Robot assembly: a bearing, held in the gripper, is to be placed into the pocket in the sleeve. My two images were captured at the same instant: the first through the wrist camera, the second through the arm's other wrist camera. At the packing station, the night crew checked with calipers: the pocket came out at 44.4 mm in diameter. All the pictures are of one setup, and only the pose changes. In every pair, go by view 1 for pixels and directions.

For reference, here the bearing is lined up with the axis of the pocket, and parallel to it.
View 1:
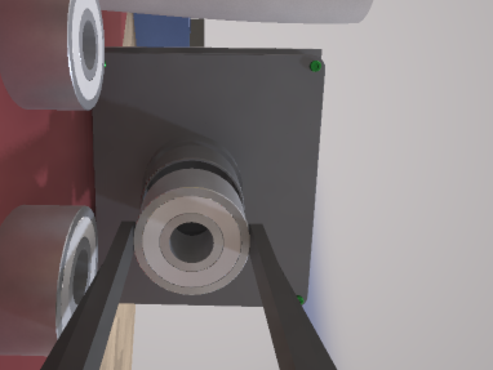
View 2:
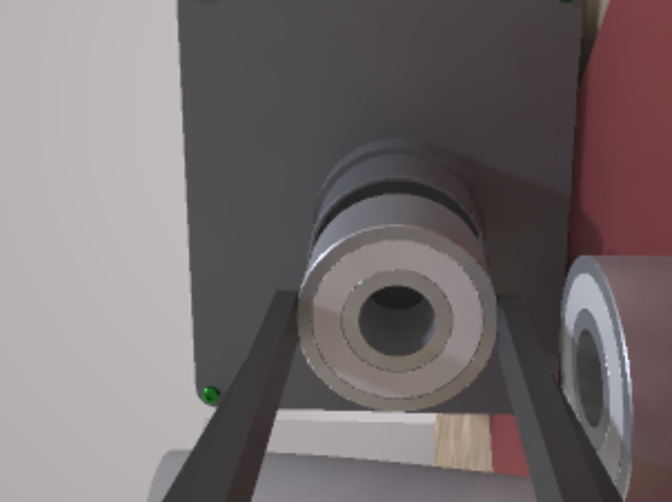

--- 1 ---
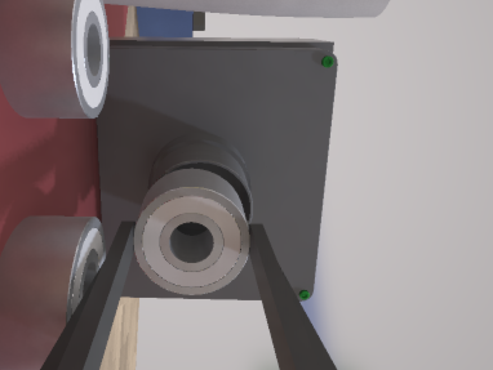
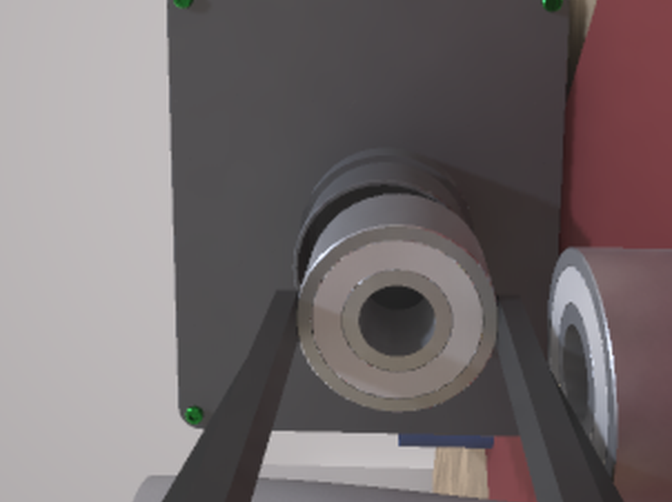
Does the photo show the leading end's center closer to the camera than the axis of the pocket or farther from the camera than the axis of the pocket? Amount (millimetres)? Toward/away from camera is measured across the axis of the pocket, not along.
farther, 0.1 mm
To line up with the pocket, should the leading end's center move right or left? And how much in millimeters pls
right, 3.5 mm
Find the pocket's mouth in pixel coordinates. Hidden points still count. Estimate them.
[199, 209]
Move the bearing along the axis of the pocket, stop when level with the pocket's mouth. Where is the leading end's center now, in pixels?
[191, 210]

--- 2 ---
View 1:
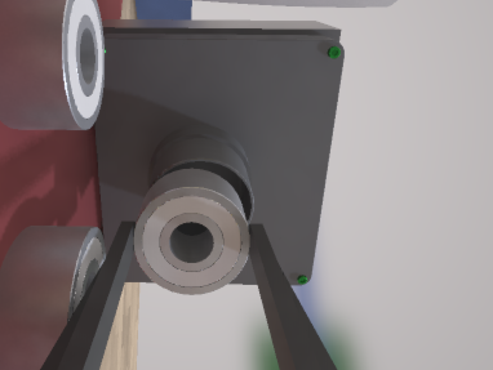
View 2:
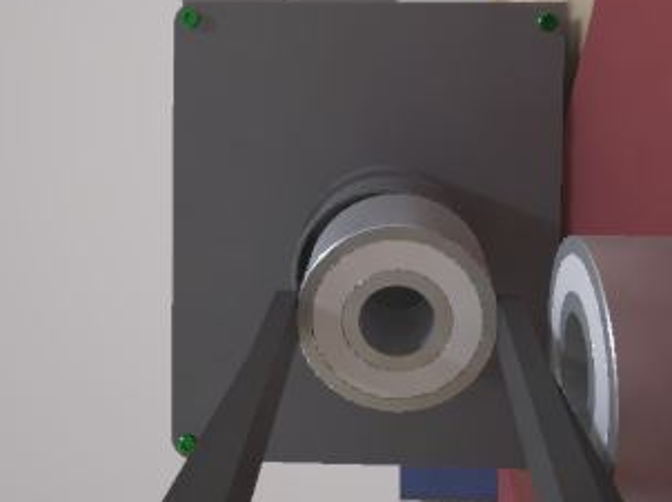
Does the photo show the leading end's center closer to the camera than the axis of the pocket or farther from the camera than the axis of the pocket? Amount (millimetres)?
farther, 1.7 mm
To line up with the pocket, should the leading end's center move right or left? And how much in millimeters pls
right, 3.6 mm
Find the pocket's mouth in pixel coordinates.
[200, 207]
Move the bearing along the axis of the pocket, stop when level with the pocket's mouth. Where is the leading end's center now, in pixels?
[191, 210]

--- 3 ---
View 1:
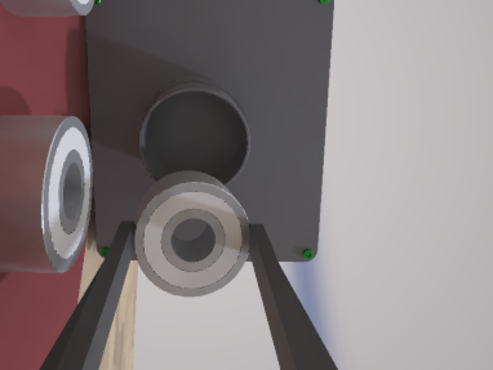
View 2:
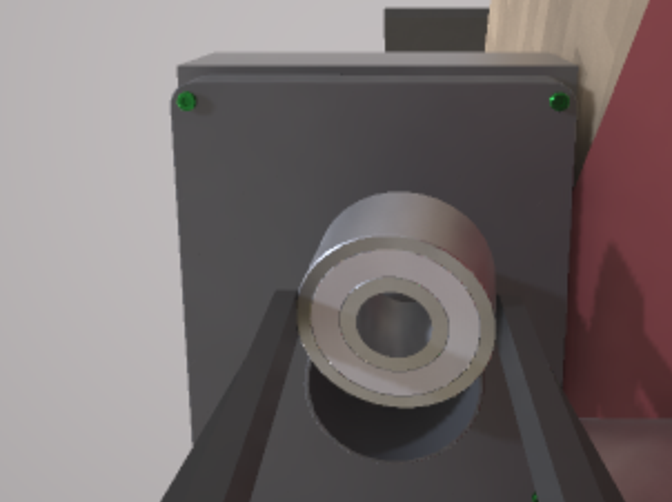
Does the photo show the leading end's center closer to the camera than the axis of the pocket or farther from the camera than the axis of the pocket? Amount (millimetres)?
farther, 33.1 mm
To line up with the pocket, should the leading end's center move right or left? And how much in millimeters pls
right, 2.0 mm
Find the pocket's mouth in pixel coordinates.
[194, 143]
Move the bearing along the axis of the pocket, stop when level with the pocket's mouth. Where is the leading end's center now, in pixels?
[187, 217]

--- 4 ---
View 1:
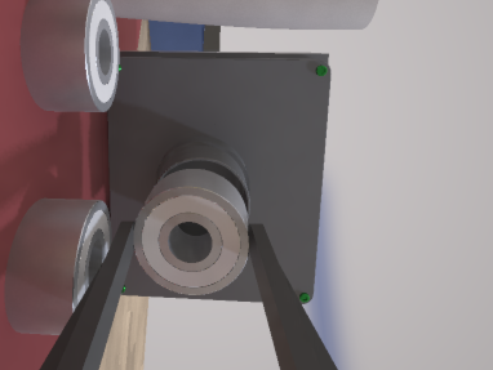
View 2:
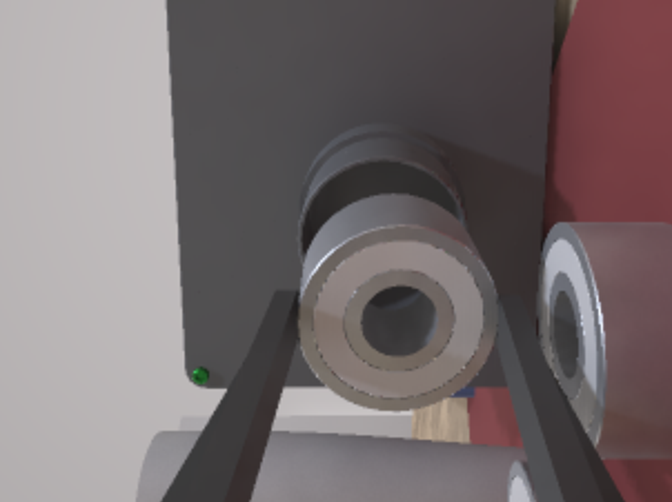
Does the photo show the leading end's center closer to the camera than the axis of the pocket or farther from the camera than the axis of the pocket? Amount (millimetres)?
closer, 2.4 mm
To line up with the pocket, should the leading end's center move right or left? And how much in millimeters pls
right, 1.9 mm
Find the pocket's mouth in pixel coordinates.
[200, 205]
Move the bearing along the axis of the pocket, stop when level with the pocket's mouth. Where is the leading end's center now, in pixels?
[196, 200]

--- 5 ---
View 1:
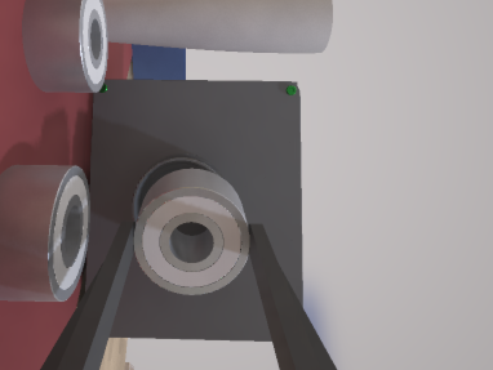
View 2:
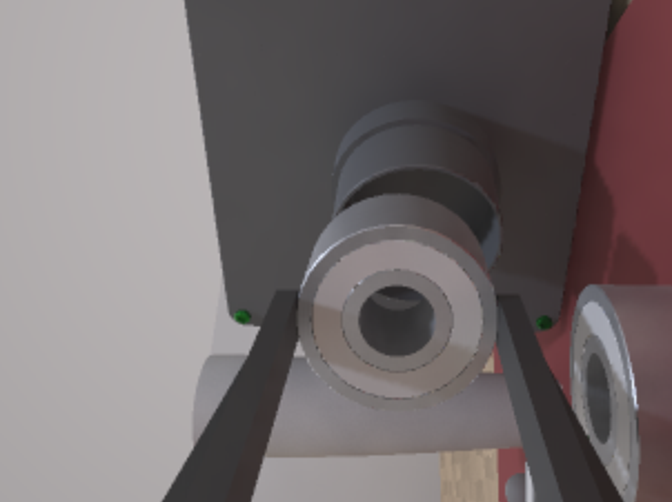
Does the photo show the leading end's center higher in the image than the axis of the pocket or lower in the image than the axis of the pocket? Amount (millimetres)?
lower, 1.6 mm
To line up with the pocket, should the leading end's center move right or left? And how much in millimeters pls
left, 5.1 mm
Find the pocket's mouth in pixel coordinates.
[181, 207]
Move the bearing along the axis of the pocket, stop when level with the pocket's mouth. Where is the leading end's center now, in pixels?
[191, 211]
